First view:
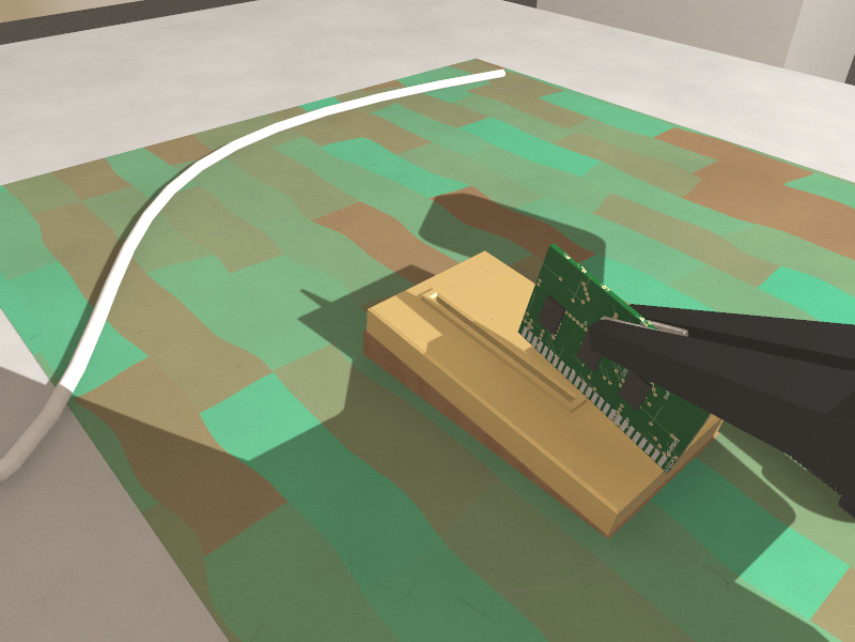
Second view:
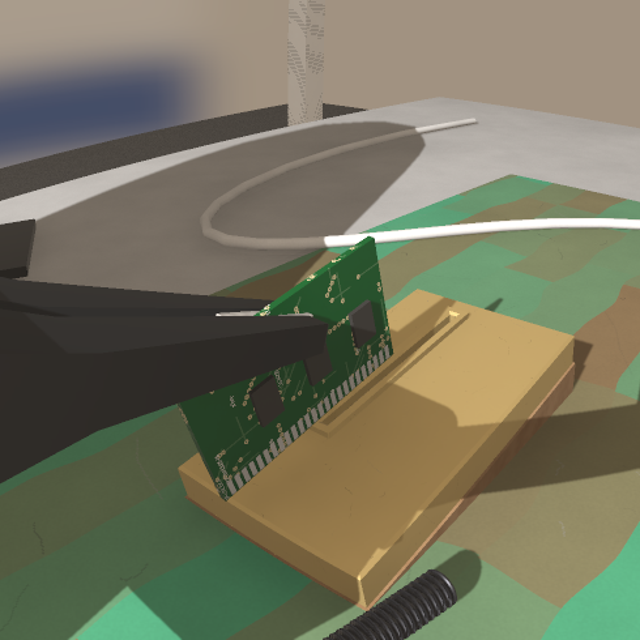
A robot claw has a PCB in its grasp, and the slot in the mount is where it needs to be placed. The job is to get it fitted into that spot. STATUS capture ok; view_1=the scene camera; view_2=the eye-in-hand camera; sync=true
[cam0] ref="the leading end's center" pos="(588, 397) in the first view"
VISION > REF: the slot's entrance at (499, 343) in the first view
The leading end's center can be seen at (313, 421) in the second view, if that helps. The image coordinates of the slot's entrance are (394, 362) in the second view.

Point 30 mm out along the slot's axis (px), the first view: (516, 256)
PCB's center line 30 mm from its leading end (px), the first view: (630, 315)
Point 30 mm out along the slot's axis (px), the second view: (386, 250)
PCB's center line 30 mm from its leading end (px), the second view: (280, 306)
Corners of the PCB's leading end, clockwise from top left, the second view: (223, 496), (386, 353), (392, 356), (228, 500)
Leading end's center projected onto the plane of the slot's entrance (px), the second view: (315, 432)
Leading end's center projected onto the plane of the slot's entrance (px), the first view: (586, 405)

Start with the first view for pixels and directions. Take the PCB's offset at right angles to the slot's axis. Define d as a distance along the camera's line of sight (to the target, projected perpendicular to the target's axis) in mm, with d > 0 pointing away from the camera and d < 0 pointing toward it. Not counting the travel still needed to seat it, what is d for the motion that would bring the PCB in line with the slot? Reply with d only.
14

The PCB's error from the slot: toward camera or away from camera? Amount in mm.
Toward camera, 14 mm.

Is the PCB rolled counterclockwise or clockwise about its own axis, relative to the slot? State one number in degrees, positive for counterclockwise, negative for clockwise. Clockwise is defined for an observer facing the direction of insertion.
-4

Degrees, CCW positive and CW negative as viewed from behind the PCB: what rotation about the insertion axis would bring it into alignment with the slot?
4°

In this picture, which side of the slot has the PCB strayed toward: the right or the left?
It has strayed toward the right.

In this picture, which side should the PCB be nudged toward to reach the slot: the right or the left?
It should be nudged toward the left.

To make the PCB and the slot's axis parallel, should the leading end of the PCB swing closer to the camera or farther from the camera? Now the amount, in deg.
Closer, 3°
